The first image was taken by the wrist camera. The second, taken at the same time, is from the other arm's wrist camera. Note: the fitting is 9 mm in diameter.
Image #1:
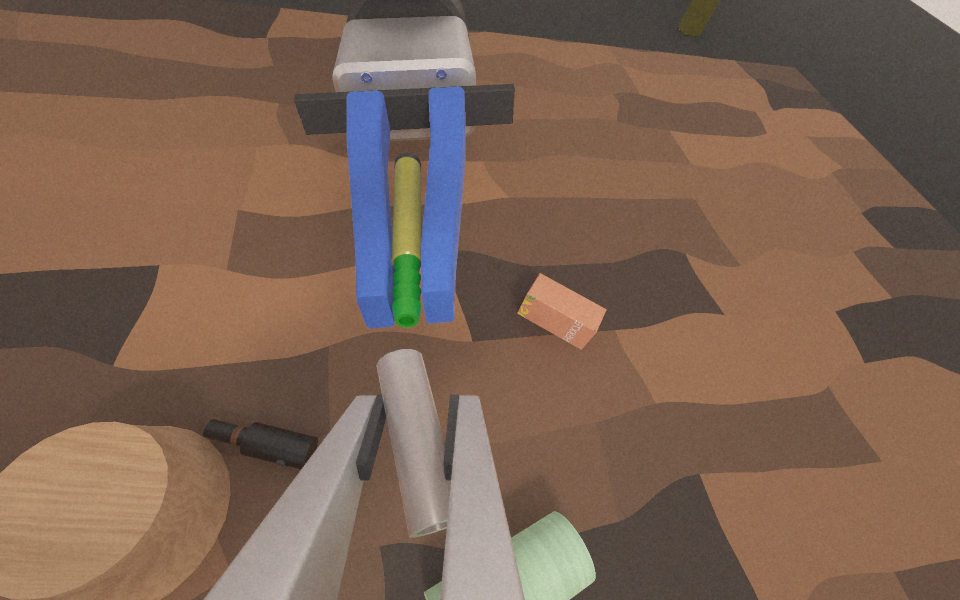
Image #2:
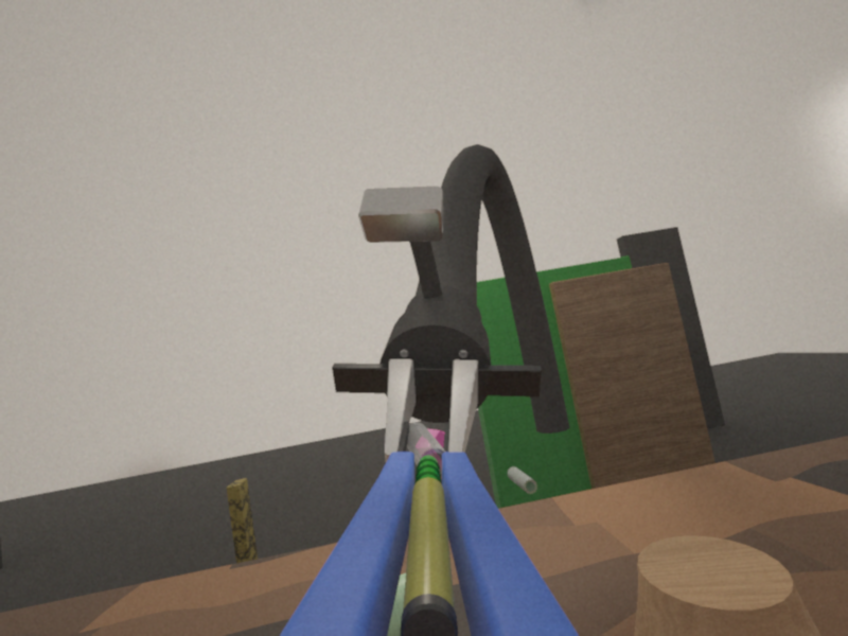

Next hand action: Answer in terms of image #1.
Tilt the gripped tubing's tail end 11.9° to the left, pivoting on its leading end. Shift the gripped tubing 1.9 mm to the right and 4.5 mm toward the viewer. Then slide it straight on.
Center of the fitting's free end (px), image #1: [406, 321]
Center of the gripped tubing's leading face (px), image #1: [399, 360]
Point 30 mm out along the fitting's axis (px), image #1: [406, 417]
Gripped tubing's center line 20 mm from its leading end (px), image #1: [414, 426]
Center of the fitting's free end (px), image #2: [428, 464]
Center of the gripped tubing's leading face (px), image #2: [434, 464]
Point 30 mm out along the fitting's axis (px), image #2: [428, 438]
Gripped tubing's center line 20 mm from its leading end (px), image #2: [424, 449]
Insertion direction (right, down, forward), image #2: [-0.02, 0.01, -1.00]
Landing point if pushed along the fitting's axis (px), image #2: [435, 475]
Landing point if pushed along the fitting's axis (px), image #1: [400, 329]

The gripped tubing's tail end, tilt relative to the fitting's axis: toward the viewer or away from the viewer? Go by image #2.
Away

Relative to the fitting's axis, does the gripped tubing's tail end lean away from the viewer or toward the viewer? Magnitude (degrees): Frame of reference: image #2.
Away, 2.2°
